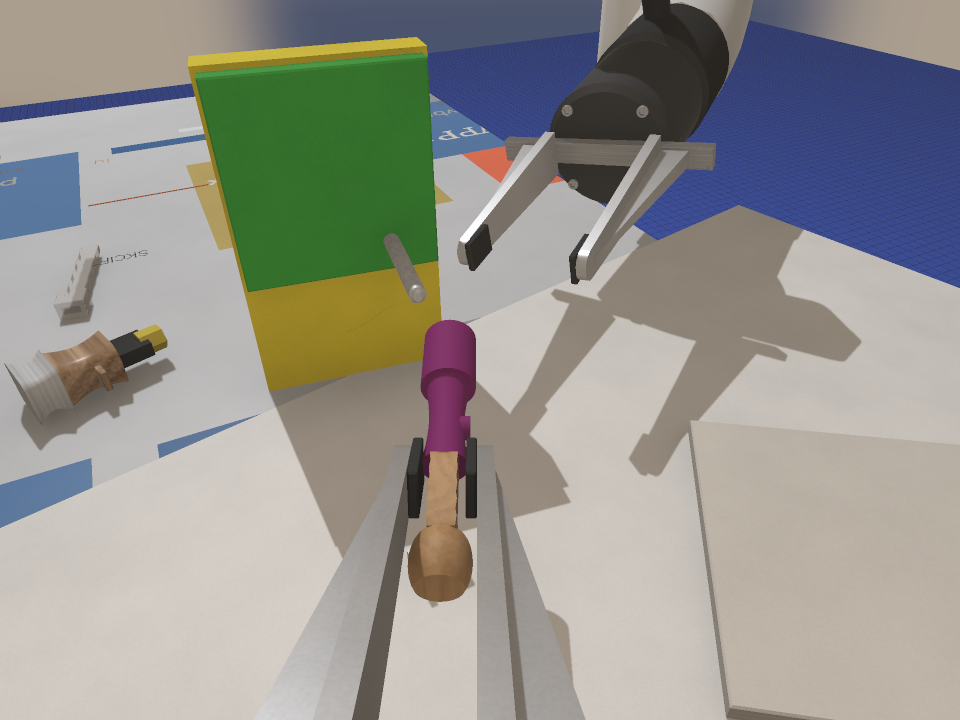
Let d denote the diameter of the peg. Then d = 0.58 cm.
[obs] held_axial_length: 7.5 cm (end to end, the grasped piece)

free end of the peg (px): (418, 297)
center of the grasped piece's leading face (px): (450, 339)
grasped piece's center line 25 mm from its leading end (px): (447, 403)
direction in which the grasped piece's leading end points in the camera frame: [0.00, -0.66, 0.75]
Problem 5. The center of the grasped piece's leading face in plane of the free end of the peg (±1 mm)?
no
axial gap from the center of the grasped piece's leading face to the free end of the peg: 3.2 cm
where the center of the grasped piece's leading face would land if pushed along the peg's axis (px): (422, 283)
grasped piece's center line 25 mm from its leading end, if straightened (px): (478, 393)
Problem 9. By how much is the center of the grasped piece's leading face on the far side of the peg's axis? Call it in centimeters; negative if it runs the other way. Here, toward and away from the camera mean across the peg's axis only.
-0.4
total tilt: 18.5°
